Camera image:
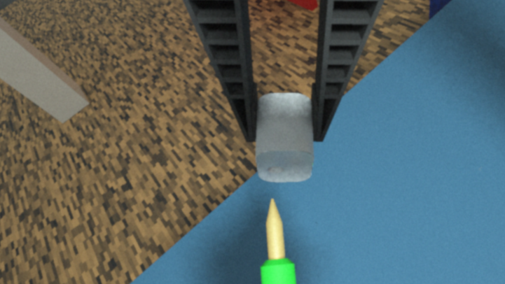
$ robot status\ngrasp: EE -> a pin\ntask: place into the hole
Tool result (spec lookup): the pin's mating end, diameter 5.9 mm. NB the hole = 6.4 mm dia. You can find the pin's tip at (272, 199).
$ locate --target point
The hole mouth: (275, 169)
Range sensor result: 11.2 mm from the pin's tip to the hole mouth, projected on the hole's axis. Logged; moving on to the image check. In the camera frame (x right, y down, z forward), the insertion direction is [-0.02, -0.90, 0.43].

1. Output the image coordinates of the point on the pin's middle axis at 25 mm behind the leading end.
(277, 269)

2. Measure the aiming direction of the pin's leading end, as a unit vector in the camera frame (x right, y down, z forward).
[-0.10, -0.95, 0.30]

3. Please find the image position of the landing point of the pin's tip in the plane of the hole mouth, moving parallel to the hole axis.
(272, 171)

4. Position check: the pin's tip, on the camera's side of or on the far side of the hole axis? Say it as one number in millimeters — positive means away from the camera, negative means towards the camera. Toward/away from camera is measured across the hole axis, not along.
1.3

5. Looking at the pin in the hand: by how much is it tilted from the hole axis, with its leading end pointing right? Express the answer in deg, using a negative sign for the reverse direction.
-5

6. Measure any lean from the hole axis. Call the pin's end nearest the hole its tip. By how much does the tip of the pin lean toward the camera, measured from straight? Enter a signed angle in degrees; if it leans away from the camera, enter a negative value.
8°

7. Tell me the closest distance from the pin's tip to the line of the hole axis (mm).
1.7 mm
